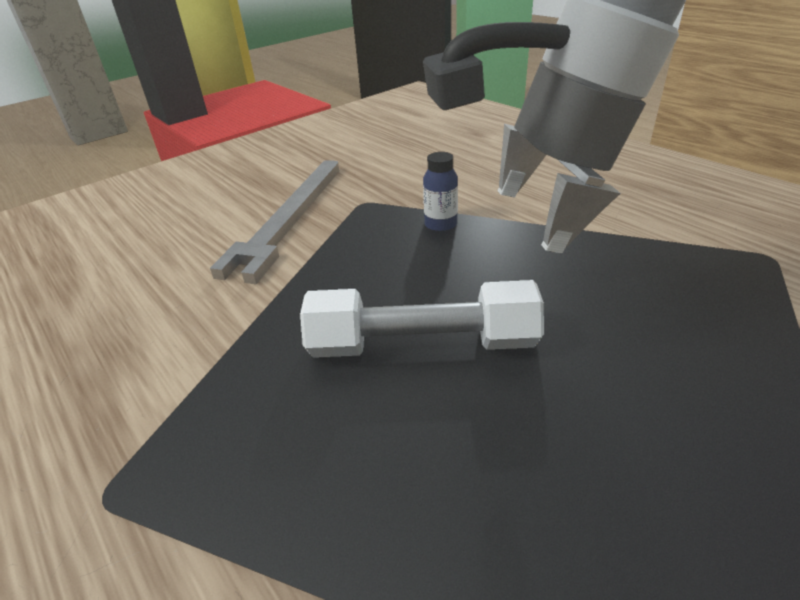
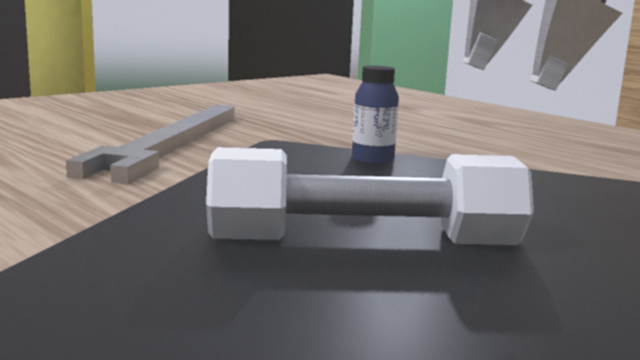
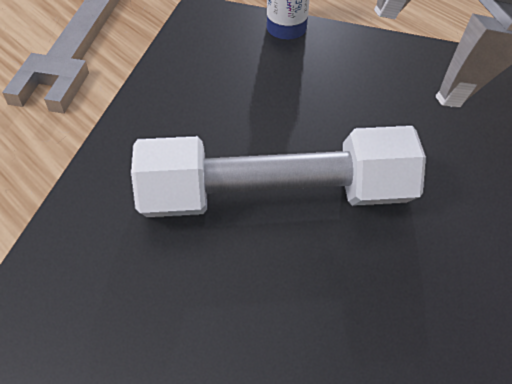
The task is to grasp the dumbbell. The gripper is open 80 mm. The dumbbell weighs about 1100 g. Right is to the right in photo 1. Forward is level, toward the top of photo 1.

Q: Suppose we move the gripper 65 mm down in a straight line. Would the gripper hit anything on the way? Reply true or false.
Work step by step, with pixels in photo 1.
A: Path of the gripper's tip: (527, 219) to (519, 285)
Height above the table: 97 mm to 33 mm
After 50 mm, a finger hits the dumbbell at (539, 300).
Answer: true
